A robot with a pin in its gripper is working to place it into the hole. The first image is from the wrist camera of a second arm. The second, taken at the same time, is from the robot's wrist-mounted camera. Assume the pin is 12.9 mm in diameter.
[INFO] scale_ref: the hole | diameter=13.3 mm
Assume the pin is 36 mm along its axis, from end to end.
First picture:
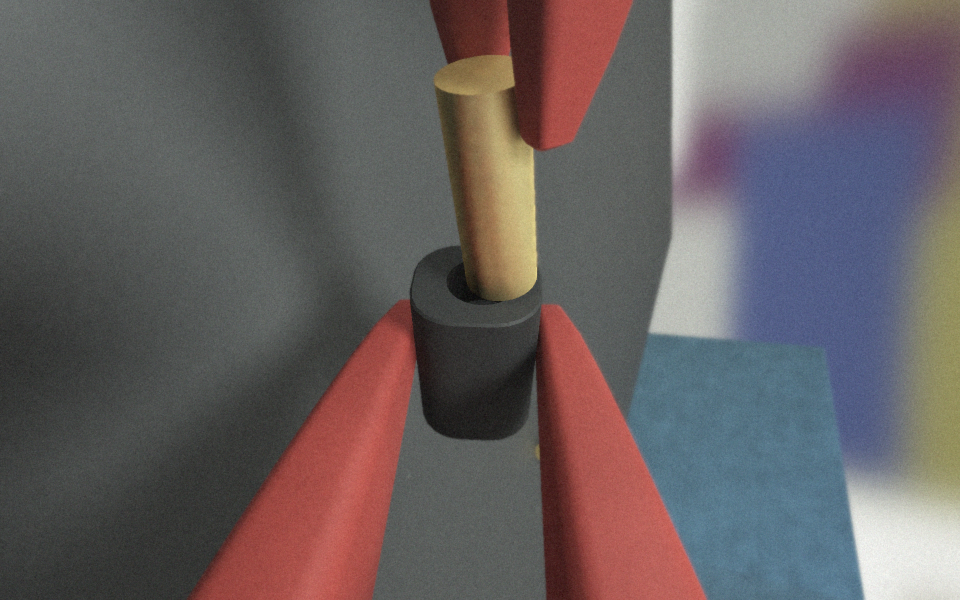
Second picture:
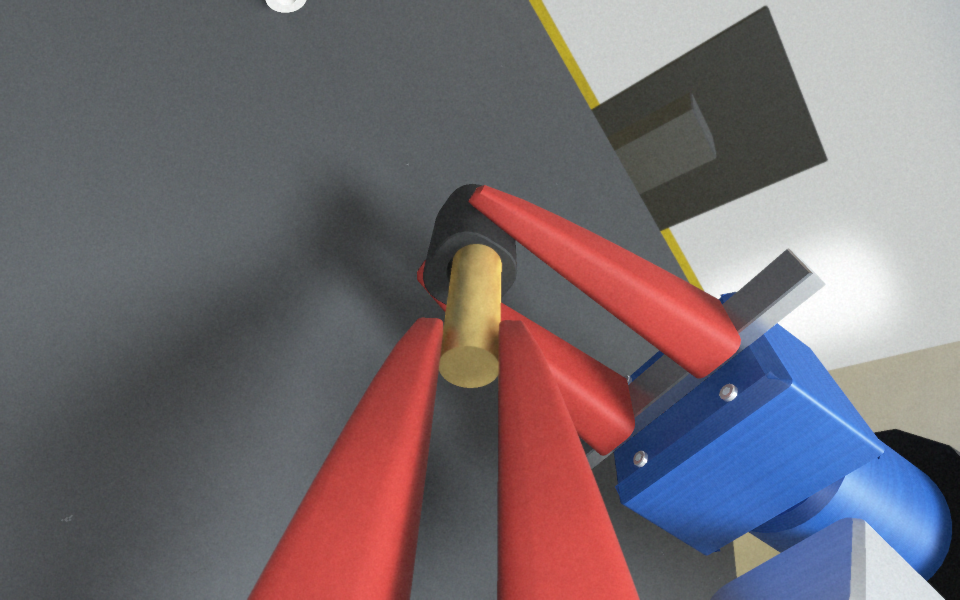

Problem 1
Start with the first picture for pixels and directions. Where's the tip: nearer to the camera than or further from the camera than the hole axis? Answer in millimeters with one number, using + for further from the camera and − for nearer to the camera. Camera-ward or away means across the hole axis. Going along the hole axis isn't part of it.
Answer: 0
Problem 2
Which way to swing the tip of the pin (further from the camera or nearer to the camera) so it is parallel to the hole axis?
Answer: nearer
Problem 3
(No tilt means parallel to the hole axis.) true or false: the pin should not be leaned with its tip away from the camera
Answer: true
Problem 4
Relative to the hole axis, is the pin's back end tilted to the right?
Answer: no
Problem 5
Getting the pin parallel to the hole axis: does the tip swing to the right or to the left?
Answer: left
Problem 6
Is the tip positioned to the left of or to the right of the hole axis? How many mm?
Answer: right, 3 mm
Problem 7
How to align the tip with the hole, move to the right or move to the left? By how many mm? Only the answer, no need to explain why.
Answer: left, 3 mm
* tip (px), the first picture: (501, 276)
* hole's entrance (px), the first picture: (482, 280)
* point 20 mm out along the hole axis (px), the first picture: (483, 182)
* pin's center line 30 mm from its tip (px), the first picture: (486, 119)
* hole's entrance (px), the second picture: (471, 272)
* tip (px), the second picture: (476, 264)
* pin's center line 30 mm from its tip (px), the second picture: (470, 345)
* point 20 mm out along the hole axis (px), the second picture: (467, 315)
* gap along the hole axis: 1 mm
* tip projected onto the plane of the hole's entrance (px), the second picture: (477, 262)
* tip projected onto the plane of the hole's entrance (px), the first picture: (501, 279)
